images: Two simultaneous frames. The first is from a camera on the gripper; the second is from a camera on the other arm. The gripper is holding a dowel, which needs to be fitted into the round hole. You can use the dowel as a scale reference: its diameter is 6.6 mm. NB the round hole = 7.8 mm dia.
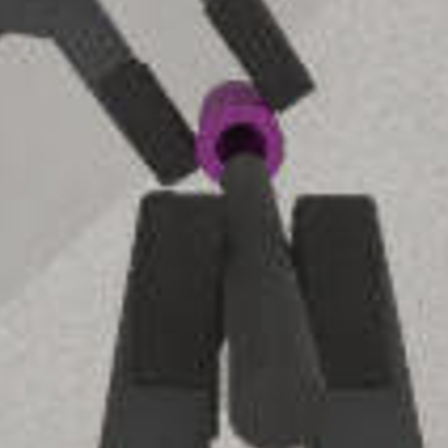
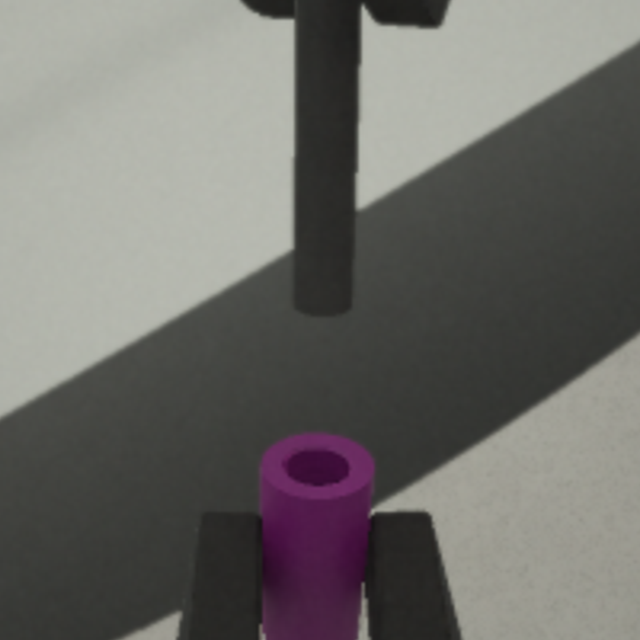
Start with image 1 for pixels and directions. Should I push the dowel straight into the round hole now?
Yes. It's lined up and straight, so slide it straight in.
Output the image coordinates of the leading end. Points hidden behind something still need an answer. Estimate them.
(245, 178)
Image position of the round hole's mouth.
(241, 148)
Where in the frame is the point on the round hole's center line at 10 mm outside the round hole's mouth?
(242, 161)
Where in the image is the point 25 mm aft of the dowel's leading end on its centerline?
(252, 227)
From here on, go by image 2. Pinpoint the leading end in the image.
(322, 304)
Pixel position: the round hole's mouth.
(317, 464)
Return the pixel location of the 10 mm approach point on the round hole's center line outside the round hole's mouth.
(320, 394)
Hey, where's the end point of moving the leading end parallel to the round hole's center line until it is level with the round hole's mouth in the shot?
(316, 464)
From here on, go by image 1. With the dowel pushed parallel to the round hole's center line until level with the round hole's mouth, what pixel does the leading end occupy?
(241, 147)
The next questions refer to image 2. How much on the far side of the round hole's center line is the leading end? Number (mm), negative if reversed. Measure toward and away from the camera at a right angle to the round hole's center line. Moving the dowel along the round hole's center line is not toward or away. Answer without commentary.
-0.1
